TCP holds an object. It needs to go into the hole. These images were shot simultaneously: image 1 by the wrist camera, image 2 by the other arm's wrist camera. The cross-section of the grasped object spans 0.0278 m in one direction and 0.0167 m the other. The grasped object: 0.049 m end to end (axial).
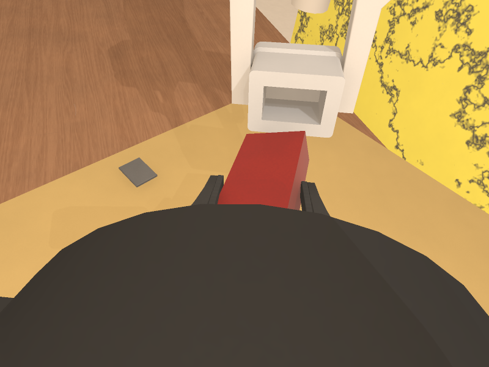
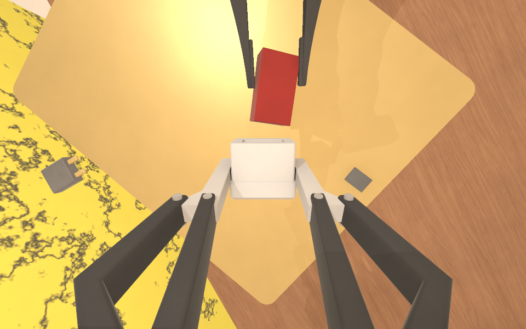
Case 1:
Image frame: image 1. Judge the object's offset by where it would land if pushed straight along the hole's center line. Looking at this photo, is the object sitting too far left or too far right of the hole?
It's sitting too far left.
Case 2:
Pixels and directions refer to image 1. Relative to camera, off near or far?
Far
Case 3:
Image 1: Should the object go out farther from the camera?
No
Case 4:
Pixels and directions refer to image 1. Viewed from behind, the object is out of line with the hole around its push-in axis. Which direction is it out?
Counterclockwise
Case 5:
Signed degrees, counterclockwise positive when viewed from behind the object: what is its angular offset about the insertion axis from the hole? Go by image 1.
+15
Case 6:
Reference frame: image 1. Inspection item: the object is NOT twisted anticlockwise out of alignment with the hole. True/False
False
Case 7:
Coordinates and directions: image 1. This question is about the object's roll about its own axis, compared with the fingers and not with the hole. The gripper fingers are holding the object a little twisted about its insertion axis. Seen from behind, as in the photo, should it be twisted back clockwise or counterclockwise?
Clockwise
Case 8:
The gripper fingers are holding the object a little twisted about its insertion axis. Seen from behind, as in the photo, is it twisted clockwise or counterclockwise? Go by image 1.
Counterclockwise
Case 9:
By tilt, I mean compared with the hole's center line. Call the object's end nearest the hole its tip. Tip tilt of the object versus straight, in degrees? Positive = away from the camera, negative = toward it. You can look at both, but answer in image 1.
-4°
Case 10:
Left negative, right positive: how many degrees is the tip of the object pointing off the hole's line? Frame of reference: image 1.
8°
